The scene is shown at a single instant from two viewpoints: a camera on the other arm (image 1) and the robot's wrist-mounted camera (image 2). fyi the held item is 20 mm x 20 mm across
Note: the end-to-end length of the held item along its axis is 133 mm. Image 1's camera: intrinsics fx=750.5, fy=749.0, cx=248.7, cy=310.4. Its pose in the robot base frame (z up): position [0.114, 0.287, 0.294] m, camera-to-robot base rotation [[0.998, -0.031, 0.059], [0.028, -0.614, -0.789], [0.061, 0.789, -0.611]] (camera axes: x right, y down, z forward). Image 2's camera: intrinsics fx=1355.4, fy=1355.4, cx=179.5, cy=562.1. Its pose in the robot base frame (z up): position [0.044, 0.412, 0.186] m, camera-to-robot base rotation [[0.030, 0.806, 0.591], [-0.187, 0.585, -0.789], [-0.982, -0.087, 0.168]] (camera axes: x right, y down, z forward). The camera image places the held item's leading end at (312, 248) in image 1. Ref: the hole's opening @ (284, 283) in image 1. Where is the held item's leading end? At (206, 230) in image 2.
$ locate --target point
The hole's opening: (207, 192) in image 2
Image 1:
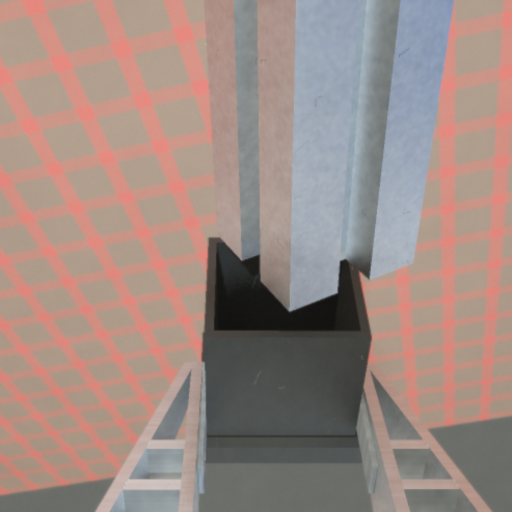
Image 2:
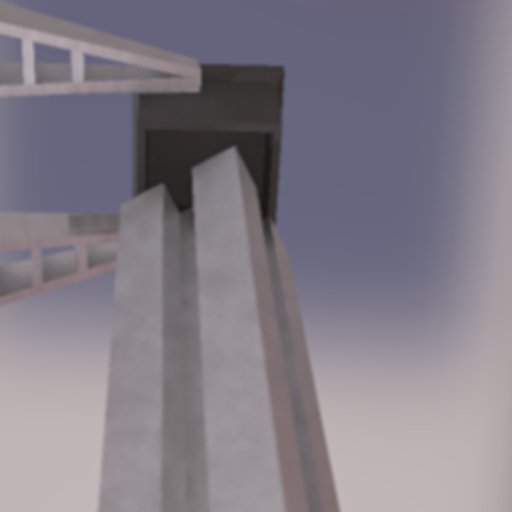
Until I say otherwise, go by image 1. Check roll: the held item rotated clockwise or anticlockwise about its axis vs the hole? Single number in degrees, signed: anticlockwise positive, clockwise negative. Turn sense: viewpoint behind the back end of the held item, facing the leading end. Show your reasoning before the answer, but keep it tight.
Across its leading end, its midline runs from (250, 270) to (369, 227)
Matched to the hole, that would run from (241, 249) to (383, 246)
So it's rolled about 29° anticlockwise
=> +29
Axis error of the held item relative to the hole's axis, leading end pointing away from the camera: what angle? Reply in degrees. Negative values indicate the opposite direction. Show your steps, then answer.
If it were straight, the held item would be seen about 53° from end-on
It's seen about 54° from end-on
Its back end leans 54 - 53 = 1° further from the camera, so its leading end points nearer to the camera
=> -1
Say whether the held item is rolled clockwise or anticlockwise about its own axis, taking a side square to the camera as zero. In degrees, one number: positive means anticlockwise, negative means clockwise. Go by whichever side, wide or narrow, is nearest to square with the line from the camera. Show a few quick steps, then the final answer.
Across its leading end, its midline runs from (250, 270) to (369, 227)
Square to the camera, that would run from (242, 245) to (383, 251)
So it's rolled about 35° anticlockwise
=> +35
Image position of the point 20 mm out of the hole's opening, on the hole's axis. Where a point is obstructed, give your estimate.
(291, 165)
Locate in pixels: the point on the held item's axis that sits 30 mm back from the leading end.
(321, 38)
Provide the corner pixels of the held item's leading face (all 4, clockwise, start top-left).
(217, 234), (331, 196), (413, 263), (289, 311)
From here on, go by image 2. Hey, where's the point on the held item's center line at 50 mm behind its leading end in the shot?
(215, 369)
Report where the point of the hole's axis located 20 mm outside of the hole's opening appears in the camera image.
(208, 241)
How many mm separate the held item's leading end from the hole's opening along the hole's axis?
6.7 mm
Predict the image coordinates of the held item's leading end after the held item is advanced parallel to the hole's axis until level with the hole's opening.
(205, 214)
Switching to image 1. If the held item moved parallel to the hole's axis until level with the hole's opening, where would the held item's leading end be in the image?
(309, 284)
